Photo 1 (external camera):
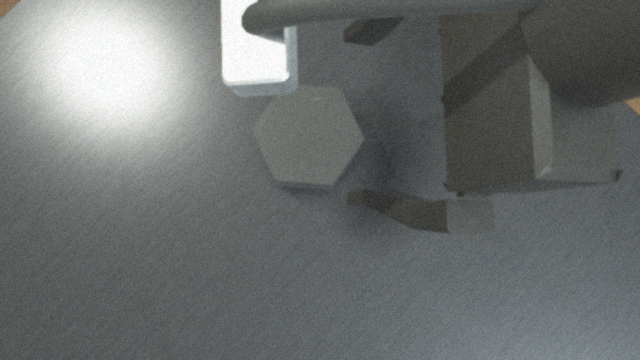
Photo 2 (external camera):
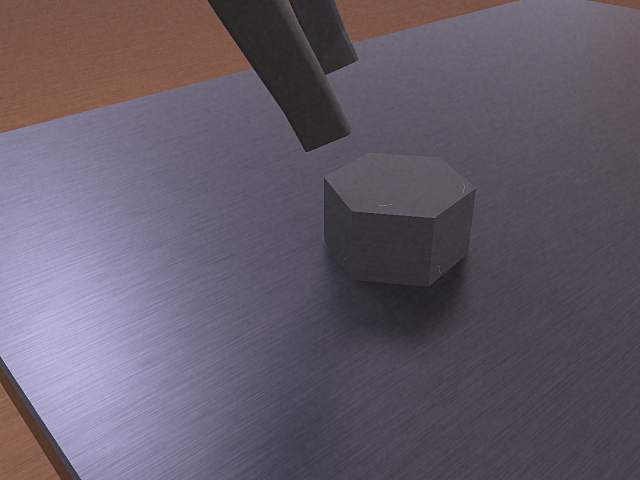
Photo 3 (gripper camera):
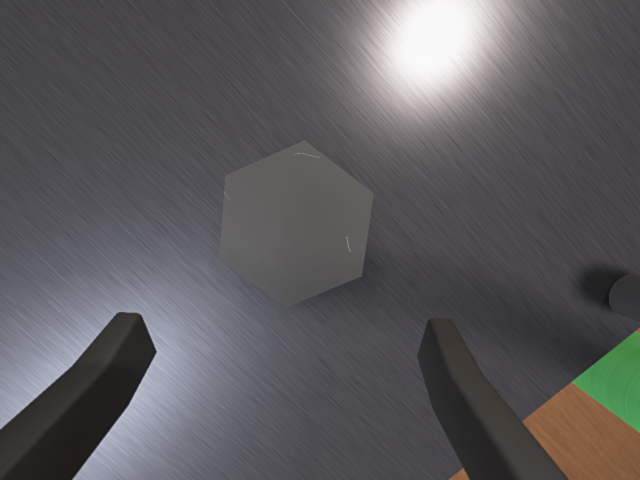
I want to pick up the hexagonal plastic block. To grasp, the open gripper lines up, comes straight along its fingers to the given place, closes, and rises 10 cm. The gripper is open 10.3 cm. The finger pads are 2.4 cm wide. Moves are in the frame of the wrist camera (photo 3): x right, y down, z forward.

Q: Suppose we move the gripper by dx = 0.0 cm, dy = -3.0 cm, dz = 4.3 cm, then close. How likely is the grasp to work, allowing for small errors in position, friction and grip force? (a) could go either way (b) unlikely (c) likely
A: a

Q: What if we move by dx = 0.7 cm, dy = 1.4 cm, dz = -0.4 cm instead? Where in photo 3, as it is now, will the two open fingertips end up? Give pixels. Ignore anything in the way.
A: (163, 377) and (444, 382)

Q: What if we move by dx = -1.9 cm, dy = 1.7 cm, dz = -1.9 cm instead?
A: (55, 406) and (381, 412)
